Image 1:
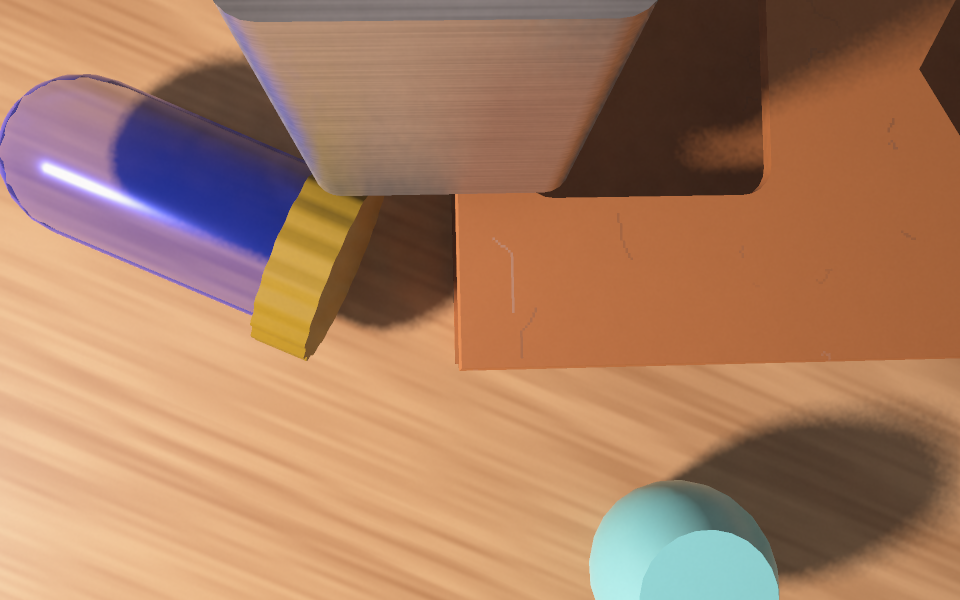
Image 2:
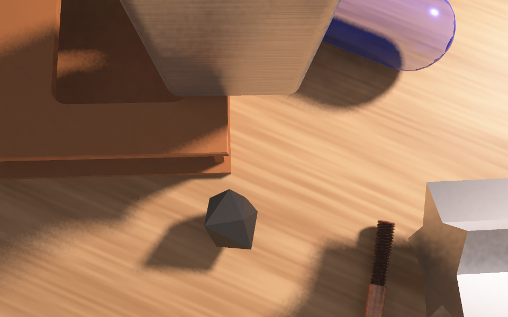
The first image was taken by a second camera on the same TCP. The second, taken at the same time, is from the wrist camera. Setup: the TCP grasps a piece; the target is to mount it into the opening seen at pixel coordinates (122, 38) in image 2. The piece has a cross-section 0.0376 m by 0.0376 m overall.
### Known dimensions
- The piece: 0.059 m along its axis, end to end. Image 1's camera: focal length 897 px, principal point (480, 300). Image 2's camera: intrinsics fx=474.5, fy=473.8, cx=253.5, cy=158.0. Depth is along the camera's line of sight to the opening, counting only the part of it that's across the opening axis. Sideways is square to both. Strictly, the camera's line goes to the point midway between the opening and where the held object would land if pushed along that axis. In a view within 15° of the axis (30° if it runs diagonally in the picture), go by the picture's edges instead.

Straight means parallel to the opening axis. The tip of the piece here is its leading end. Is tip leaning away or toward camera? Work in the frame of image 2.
away
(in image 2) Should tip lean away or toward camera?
toward
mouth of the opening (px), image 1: (645, 71)
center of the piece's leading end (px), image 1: (440, 70)
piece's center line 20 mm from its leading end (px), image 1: (438, 11)
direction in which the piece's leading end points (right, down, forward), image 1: [-0.04, 0.12, 0.99]
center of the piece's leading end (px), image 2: (232, 30)
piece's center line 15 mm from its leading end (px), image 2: (232, 7)
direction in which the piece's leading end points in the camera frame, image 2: [-0.04, 0.12, 0.99]
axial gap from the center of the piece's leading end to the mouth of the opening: 3 mm
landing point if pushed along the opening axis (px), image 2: (232, 35)
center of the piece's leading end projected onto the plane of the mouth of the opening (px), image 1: (439, 76)
